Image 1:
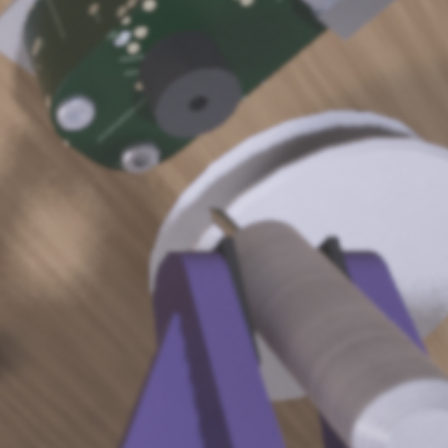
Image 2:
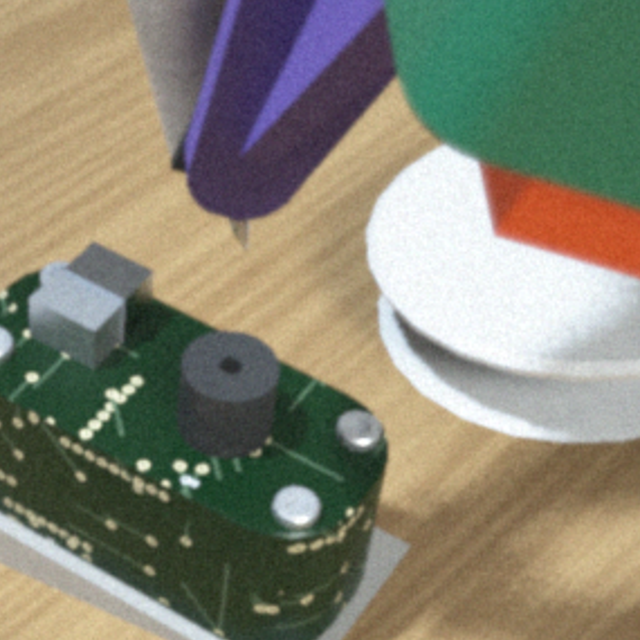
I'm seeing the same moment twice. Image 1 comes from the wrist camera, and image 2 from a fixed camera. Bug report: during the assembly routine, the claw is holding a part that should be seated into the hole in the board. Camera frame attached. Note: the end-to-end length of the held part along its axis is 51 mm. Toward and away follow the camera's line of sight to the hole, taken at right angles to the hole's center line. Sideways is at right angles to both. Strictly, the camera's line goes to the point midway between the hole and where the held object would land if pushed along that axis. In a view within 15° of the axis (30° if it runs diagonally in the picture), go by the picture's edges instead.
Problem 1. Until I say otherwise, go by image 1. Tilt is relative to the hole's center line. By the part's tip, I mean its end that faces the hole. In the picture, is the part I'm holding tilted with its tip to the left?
Yes
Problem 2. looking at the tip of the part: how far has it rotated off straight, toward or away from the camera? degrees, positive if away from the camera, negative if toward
+12°
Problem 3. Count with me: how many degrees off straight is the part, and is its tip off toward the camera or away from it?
12 degrees, away from the camera.
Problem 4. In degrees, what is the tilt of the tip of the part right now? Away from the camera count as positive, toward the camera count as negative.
+12°
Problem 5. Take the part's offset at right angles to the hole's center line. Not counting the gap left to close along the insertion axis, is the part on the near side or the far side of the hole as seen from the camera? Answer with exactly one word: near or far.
near
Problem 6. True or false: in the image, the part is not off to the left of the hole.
False
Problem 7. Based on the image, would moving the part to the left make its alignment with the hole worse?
Yes
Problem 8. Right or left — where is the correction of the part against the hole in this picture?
Right
